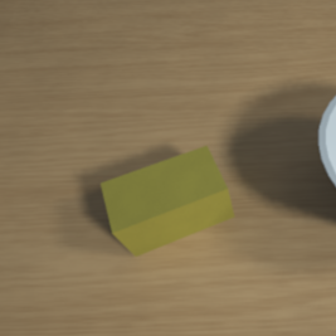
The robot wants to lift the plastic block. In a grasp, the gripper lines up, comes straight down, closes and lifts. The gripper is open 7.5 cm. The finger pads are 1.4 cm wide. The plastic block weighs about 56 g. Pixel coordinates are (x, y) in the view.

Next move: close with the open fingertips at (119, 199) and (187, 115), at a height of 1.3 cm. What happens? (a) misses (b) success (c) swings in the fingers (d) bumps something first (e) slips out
d
